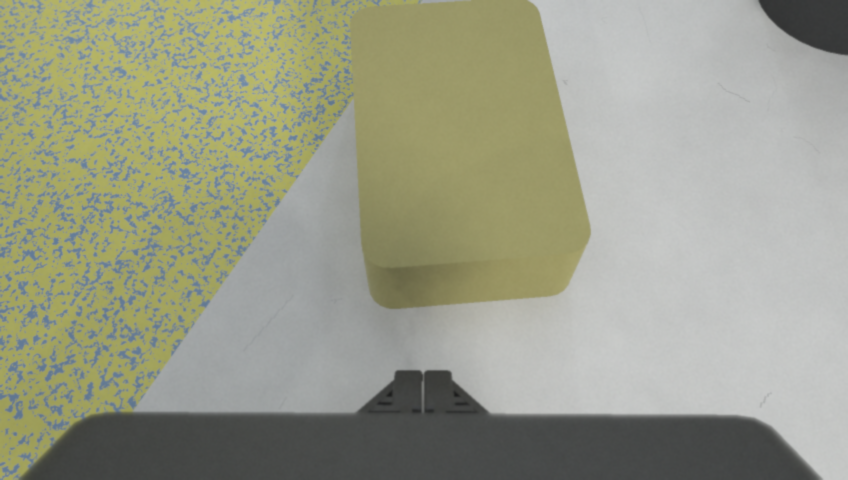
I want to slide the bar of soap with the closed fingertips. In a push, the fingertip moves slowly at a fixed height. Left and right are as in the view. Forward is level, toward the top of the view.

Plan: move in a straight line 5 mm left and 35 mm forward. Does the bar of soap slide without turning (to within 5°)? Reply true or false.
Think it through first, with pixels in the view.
The push goes from (423, 386) to (405, 249).
In the view, it goes mostly up.
The center of mass is at (457, 145).
The push's line passes left of the center of mass.
Pushing up, left of the center of mass, turns it clockwise.
Answer: false

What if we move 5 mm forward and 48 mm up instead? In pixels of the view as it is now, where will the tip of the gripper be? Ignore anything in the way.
(423, 278)

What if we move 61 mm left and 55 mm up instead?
(24, 286)
